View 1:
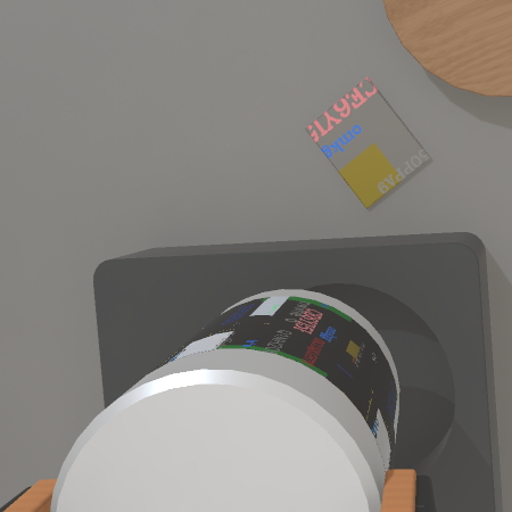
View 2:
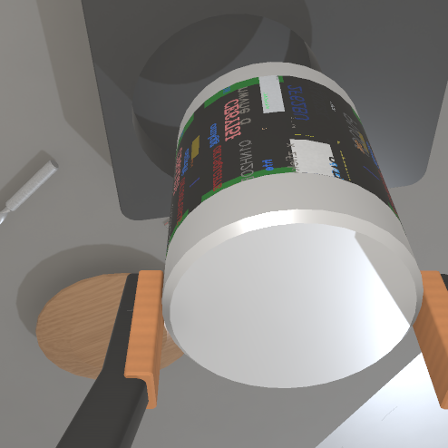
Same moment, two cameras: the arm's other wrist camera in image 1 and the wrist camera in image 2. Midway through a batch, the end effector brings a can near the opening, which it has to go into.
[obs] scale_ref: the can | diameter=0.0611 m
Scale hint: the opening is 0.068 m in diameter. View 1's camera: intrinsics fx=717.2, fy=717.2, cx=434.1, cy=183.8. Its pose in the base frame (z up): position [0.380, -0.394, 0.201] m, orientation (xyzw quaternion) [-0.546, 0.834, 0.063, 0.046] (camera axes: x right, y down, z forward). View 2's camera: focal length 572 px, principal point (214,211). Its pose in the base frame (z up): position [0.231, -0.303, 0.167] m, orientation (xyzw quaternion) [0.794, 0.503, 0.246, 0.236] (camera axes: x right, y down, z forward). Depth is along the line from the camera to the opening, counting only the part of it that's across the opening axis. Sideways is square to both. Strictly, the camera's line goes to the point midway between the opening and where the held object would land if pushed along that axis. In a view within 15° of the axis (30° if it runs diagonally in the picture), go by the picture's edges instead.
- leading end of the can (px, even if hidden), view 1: (292,394)
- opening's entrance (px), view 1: (344,394)
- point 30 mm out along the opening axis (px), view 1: (313,433)
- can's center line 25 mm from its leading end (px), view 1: (273,429)
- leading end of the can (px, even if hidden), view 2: (268,145)
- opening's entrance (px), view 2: (230,110)
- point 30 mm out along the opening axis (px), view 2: (246,157)
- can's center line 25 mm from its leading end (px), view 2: (274,189)
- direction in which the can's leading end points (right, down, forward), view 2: [0.00, -0.63, 0.78]
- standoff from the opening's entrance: 15.8 mm
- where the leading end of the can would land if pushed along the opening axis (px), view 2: (258,121)
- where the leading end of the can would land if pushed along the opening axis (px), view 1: (310,376)
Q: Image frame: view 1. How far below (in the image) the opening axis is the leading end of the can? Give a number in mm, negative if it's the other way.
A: -5.0
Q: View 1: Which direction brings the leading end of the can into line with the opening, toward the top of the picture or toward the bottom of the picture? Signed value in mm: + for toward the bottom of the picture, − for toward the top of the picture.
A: +5.0
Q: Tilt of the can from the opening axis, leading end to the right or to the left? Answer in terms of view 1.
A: left
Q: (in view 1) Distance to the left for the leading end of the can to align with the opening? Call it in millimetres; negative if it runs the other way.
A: -10.6
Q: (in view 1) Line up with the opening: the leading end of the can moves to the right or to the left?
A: right
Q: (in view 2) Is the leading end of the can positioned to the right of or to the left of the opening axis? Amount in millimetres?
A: 8.0 mm right
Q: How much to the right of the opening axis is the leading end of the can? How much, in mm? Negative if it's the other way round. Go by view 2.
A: +8.0
